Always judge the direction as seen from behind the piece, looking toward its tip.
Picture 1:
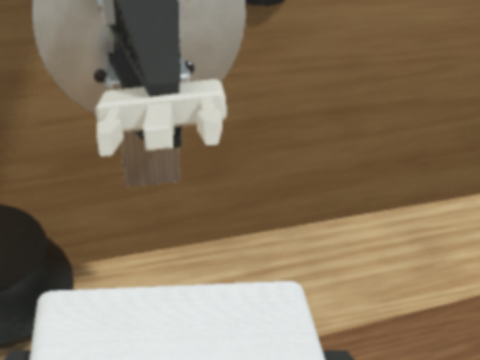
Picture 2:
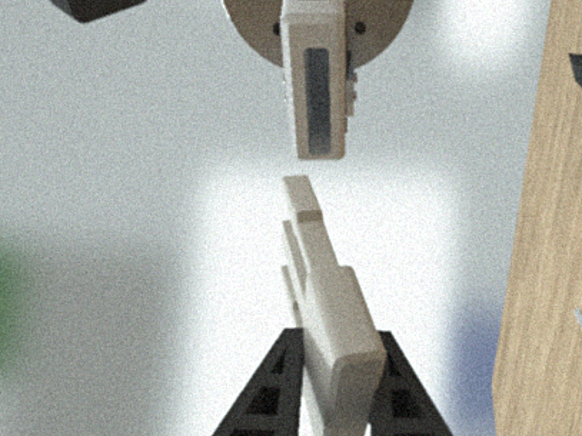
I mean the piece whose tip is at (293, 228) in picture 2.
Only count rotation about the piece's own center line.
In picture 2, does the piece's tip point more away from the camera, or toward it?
Away
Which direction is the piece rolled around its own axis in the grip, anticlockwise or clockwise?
Clockwise
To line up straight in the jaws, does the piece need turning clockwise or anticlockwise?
Anticlockwise
